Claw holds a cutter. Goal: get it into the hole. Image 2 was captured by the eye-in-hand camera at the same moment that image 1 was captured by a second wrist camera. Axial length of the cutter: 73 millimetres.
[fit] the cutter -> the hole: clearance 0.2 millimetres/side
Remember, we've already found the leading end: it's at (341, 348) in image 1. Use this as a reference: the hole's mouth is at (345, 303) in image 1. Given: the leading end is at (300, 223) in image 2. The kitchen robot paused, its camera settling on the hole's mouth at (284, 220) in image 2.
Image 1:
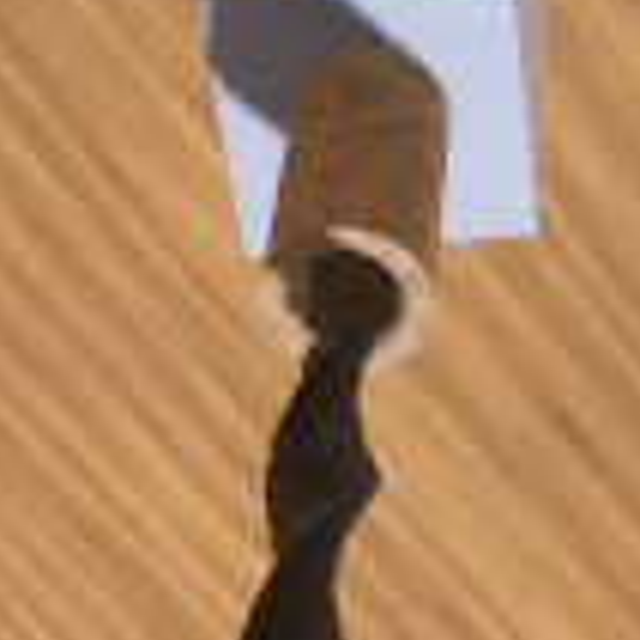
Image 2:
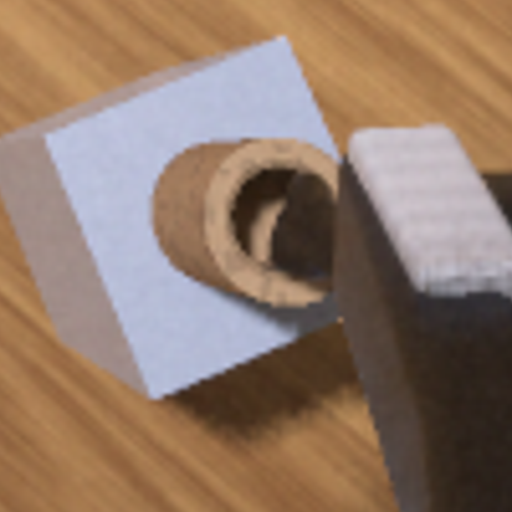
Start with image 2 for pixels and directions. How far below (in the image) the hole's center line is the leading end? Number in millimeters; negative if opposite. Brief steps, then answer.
Leading end at (300, 223), hole at (284, 220)
Gap along the axis ≈ 6.3 mm
Pushed straight in, it lands at (283, 221)
Its miss has a component of 1.5 px toward the bottom of the picture
Scale that way ≈ 11.67 px/mm
Offset = 1.5 / 11.67 = 0.1 mm
Answer: 0.1

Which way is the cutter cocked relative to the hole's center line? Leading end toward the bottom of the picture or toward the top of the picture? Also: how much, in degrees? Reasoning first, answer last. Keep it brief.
Leading end at (300, 223)
10 mm back along its center line: (328, 226)
If it were straight, that would be at (328, 226)
The difference has a component of 0.0 px toward the bottom of the picture
At about 12.76 px/mm, that's 0.0 / 12.76 = 0.0 mm
Its back end leans asin(0.0 / 10) = 0° that way
Answer: 0°

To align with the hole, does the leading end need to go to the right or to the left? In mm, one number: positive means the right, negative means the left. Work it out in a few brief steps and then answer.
Leading end at (300, 223), hole at (284, 220)
Gap along the axis ≈ 6.3 mm
Pushed straight in, it lands at (283, 221)
Its miss has a component of 0.9 px to the left
Scale that way ≈ 11.14 px/mm
Offset = 0.9 / 11.14 = 0.1 mm
Answer: 0.1
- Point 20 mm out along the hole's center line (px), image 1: (325, 456)
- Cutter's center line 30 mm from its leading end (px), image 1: (307, 598)
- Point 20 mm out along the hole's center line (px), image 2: (340, 226)
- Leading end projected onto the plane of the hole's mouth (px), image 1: (347, 302)

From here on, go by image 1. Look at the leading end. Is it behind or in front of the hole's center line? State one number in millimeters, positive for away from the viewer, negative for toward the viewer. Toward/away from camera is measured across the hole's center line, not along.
-0.1
